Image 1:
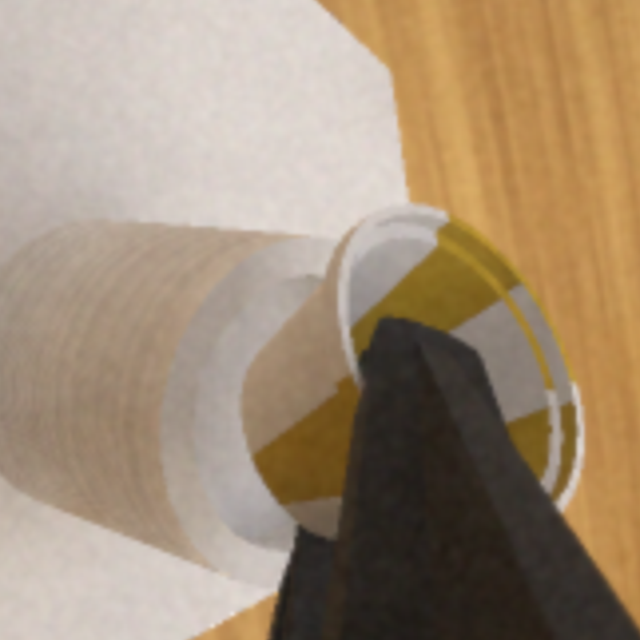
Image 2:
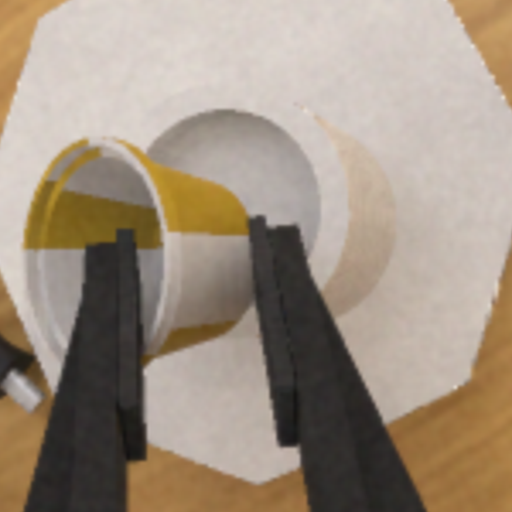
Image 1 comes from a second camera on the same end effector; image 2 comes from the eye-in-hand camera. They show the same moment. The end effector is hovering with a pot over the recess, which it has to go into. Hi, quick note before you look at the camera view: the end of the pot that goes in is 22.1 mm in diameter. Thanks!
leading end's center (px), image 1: (328, 437)
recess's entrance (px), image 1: (306, 415)
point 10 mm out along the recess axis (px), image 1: (370, 430)
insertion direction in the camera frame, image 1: [-0.69, -0.20, 0.69]
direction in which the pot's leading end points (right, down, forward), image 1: [-0.69, 0.32, 0.65]
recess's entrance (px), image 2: (220, 210)
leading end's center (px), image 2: (202, 260)
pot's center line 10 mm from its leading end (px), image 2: (145, 260)
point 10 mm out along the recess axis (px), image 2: (199, 206)
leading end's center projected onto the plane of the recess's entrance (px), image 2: (229, 262)
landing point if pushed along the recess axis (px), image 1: (250, 418)

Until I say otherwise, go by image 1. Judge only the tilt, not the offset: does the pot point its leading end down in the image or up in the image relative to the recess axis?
down

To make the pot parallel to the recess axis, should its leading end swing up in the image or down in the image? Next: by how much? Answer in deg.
30° up

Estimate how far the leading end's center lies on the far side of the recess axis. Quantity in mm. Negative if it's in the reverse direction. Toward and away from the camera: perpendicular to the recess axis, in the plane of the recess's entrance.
-7.6

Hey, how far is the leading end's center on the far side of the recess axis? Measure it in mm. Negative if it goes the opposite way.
-7.6

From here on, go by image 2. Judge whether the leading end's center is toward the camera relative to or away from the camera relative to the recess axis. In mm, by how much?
2.3 mm toward

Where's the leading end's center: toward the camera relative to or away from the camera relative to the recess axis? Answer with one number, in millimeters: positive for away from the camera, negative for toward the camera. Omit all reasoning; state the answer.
-2.3
